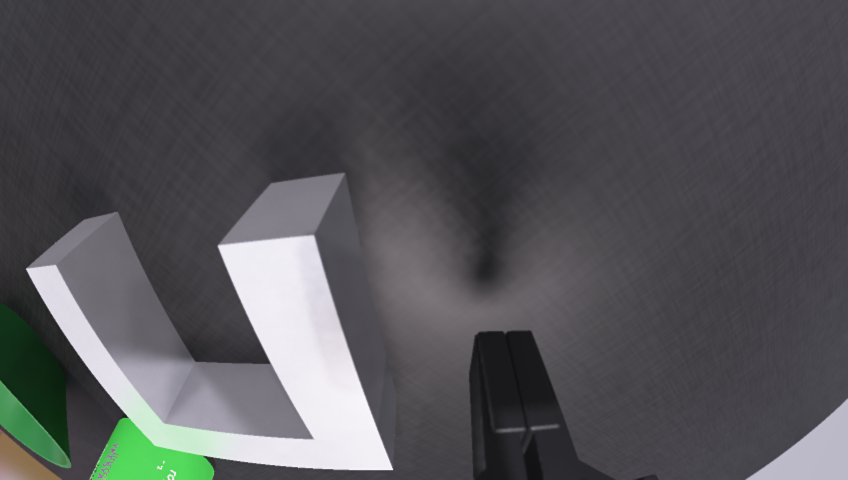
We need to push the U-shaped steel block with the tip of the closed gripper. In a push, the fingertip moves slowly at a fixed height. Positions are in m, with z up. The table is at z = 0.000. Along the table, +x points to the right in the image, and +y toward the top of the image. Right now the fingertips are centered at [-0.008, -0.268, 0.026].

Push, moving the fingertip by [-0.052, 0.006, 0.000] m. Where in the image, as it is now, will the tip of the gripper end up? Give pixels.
[309, 340]

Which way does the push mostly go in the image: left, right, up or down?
left

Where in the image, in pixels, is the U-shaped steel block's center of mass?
[225, 367]

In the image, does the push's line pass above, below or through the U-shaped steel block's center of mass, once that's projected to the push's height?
Above it

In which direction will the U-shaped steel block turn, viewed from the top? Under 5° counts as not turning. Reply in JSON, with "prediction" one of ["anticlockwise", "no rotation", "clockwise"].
{"prediction": "anticlockwise"}
